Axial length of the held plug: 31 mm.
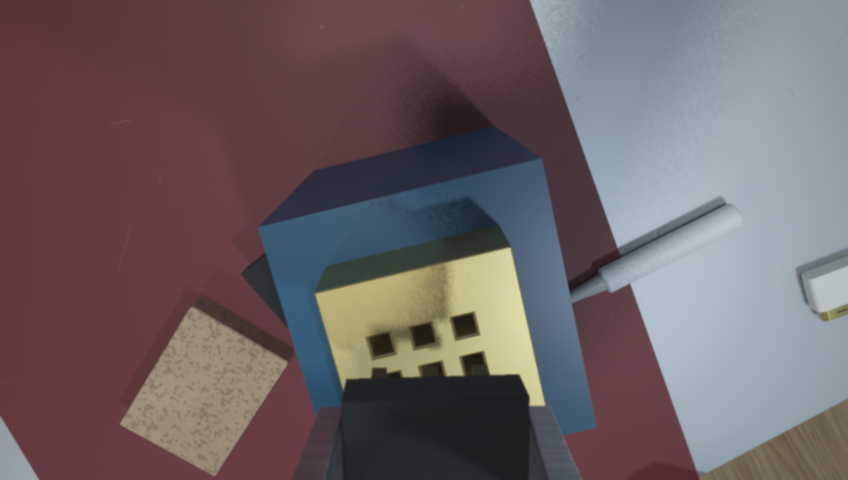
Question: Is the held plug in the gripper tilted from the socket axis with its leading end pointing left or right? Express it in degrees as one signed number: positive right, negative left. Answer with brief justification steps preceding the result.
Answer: Leading end at [430, 396]
30 mm back along its center line: [436, 455]
If it were straight, that would be at [433, 463]
The difference has a component of 3.3 px right
At about 4.98 px/mm, that's 3.3 / 4.98 = 0.7 mm
Its tail end leans asin(0.7 / 30) = 1° that way, so its leading end points left
So: -1
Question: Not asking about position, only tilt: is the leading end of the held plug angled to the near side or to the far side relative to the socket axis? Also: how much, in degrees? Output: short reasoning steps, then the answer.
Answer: Leading end at [430, 396]
30 mm back along its center line: [436, 455]
If it were straight, that would be at [433, 463]
The difference has a component of 8.0 px to the near side
At about 4.47 px/mm, that's 8.0 / 4.47 = 1.8 mm
Its tail end leans asin(1.8 / 30) = 3° that way, so its leading end points to the far side
So: far side, 3°
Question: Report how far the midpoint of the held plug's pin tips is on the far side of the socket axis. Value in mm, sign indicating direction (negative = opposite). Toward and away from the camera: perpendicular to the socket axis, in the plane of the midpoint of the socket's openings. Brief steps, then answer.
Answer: Leading end at [430, 396], socket at [428, 355]
Gap along the axis ≈ 27.6 mm
Pushed straight in, it lands at [427, 352]
Its miss has a component of 3.1 px to the near side
Scale that way ≈ 3.33 px/mm
Offset = 3.1 / 3.33 = 0.9 mm
So: -0.9
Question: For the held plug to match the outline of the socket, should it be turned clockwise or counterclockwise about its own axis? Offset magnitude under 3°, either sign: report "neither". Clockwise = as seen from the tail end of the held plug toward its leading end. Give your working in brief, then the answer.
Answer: Across its leading end, its midline runs from [373, 398] to [486, 395]
Matched to the socket, that would run from [374, 410] to [485, 383]
So it's rolled about 13° clockwise
So: counterclockwise
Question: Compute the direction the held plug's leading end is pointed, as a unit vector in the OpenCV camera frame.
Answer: [-0.03, -0.17, 0.98]
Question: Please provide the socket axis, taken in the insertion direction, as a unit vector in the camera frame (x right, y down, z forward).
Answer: [-0.02, -0.23, 0.97]
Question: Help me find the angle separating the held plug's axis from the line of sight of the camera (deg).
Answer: 23°
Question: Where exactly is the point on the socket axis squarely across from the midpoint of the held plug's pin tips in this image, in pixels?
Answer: [430, 400]
